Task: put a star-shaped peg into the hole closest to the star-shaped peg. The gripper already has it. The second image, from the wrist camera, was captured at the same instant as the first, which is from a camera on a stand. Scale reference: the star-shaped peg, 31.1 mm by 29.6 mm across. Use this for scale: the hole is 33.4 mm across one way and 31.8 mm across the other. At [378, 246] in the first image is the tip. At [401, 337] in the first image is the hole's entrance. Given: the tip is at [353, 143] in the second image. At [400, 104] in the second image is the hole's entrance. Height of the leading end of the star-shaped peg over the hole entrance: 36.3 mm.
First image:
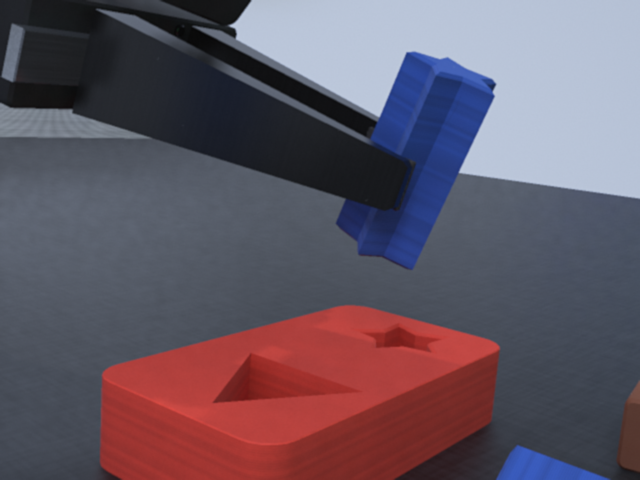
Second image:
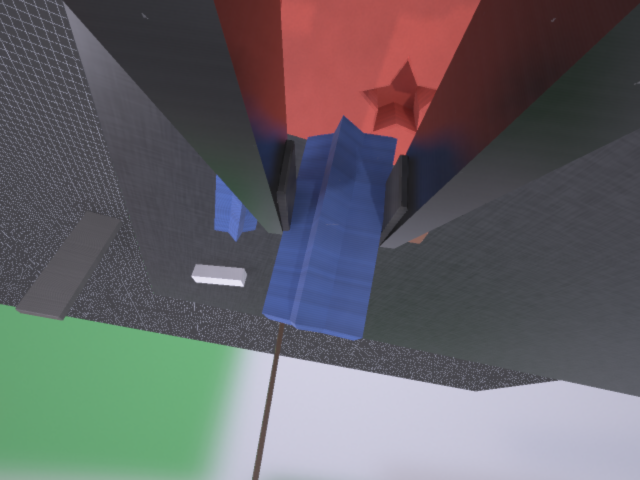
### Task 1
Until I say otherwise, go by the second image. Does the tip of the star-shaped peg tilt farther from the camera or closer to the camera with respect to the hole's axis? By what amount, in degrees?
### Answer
19° closer
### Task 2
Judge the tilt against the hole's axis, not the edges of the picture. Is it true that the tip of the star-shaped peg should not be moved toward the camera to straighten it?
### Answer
Yes
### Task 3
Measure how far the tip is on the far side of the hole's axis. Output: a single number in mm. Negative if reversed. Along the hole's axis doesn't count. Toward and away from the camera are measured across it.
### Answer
-9
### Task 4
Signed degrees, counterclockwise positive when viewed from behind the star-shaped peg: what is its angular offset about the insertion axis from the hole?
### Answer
+11
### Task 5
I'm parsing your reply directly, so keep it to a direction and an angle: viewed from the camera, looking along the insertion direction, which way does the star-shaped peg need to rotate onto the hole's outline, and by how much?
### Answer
clockwise 11°
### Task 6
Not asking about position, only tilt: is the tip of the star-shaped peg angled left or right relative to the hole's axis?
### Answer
Right
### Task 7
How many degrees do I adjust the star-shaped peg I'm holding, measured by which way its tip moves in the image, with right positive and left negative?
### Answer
-11°
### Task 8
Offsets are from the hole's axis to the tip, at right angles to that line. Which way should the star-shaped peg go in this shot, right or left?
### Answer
It should go right.
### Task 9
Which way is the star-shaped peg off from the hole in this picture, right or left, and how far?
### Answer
Left, 18 mm
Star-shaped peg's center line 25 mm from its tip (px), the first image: [407, 181]
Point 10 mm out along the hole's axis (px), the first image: [404, 311]
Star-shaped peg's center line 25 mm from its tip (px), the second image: [339, 209]
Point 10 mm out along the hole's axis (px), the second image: [401, 117]
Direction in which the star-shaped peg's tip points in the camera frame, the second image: [0.22, -0.95, 0.23]
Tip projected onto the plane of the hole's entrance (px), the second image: [356, 90]
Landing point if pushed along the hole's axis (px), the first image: [369, 348]
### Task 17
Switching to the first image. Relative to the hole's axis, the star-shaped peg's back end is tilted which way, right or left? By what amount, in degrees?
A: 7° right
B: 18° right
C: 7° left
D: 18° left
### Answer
B
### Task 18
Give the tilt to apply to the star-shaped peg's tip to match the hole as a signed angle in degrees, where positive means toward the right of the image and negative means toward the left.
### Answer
+18°
